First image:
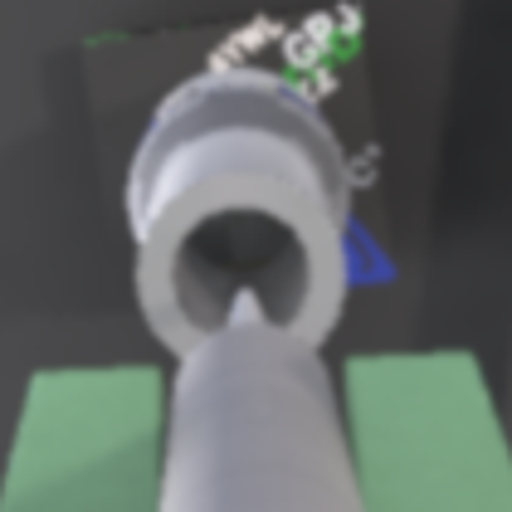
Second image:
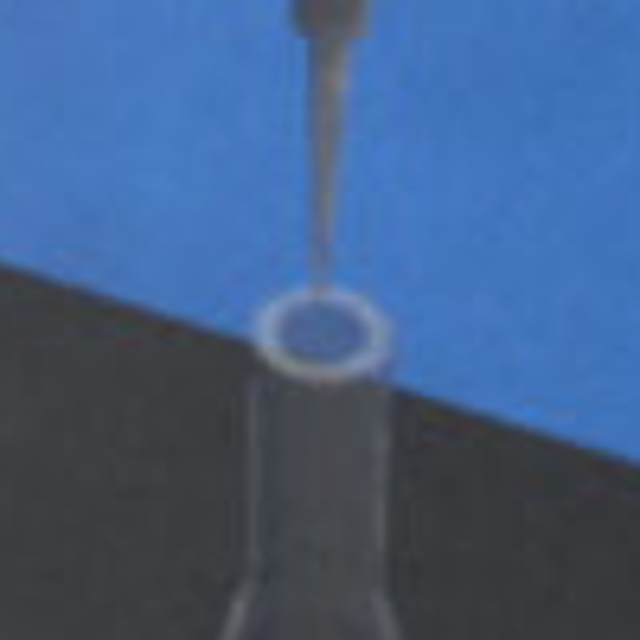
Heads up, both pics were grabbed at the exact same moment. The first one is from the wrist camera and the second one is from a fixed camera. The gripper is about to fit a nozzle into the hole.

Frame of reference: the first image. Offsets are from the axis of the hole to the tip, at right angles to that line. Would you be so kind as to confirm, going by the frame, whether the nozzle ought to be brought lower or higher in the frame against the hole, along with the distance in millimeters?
Higher, 0.7 mm
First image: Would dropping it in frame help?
No
